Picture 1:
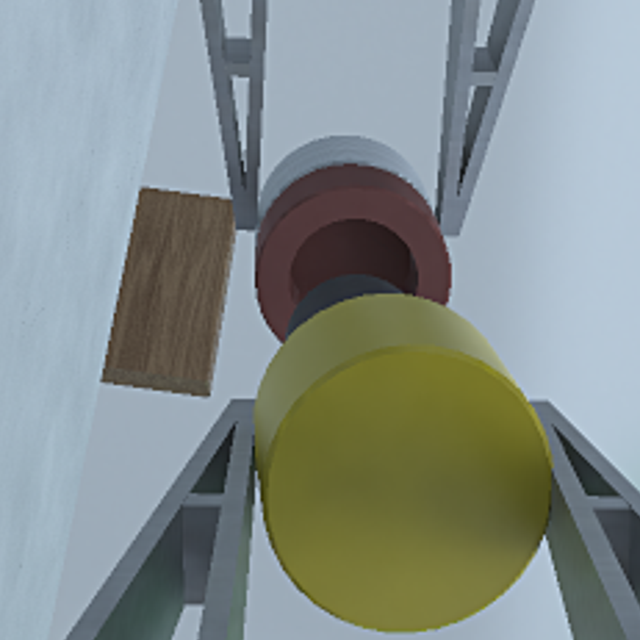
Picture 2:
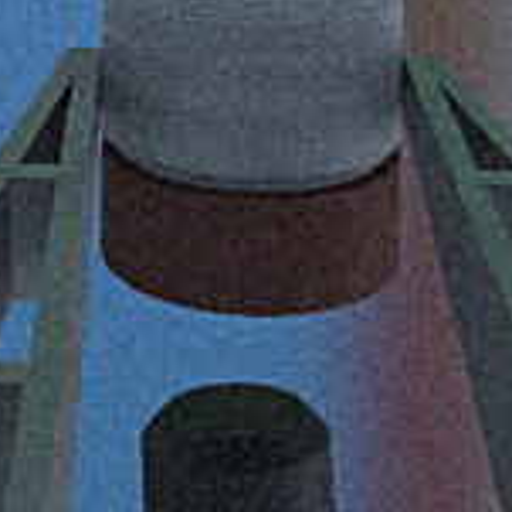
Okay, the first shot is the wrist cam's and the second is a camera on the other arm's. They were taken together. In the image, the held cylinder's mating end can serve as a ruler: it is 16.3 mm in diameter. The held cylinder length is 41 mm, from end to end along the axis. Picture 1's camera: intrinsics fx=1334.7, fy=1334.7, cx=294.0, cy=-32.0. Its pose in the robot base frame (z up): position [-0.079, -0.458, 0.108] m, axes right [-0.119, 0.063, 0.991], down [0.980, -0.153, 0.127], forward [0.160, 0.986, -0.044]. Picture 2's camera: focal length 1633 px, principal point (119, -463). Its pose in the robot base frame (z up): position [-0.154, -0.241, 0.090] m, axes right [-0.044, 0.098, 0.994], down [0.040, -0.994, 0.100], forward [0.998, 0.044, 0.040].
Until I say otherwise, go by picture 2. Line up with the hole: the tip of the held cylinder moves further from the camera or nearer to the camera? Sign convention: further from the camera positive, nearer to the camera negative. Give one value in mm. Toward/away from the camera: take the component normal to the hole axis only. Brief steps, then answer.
Picture 2: tip at (234, 409), hole at (248, 253)
Picture 1: tip at (352, 336), hole at (353, 280)
Let g be the gap along the axis, d the offset away from picture 2's camera, and s the offset to the right in picture 2
s ≈ -1.1 mm
In picture 2 it looks 12.2 mm out along the axis: 0.93 g - 0.36 d = 12.2
In picture 1 it looks 6.4 mm out along the axis: 0.39 g + 0.91 d + 0.15 s = 6.4
Solving: g = 13.6 mm, d = 1.4 mm
Answer: -1.4
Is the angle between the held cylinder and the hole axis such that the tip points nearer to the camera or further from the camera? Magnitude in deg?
6° further
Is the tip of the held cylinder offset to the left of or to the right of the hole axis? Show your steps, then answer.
Tip at (234, 409), hole at (248, 253)
Gap along the axis ≈ 13.6 mm
Pushed straight in, it lands at (235, 247)
Its miss has a component of 12.9 px to the left
Scale that way ≈ 11.69 px/mm
Offset = 12.9 / 11.69 = 1.1 mm
Answer: left
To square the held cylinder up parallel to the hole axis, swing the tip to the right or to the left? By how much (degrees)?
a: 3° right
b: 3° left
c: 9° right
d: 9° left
a
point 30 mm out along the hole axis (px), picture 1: (372, 391)
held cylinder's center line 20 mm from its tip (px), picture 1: (376, 401)
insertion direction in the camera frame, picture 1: [-0.02, -0.16, 0.99]
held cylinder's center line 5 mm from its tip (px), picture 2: (237, 471)
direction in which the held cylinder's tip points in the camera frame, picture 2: [-0.04, -0.99, 0.15]
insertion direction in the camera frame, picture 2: [0.01, -1.00, 0.04]
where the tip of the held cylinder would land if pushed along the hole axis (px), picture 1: (345, 290)
